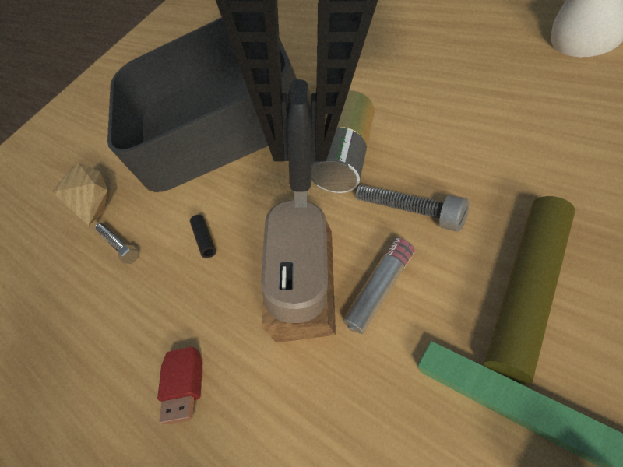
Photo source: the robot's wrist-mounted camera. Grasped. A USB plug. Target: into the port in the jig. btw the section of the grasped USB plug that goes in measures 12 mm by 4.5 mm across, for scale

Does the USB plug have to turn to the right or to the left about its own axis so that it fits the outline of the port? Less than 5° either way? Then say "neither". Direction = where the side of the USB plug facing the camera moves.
neither
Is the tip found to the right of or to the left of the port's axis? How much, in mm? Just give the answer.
7.0 mm right
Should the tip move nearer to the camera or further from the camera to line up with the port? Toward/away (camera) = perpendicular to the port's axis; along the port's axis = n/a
Nearer
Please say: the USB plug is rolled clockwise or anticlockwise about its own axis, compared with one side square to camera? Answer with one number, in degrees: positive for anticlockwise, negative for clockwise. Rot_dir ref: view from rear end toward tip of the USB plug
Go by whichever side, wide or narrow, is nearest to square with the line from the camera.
-1
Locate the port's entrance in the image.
(286, 275)
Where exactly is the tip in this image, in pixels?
(300, 195)
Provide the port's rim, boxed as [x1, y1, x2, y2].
[279, 262, 292, 289]
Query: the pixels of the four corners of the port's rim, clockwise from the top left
(280, 262), (292, 262), (292, 289), (279, 289)
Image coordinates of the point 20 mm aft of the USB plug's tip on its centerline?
(300, 157)
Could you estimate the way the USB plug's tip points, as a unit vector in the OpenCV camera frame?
[0.00, 0.59, 0.81]
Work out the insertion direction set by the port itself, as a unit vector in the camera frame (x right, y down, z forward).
[0.00, 0.59, 0.81]
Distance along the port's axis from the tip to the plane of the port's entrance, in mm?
23.9 mm
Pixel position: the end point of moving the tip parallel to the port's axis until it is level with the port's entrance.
(301, 232)
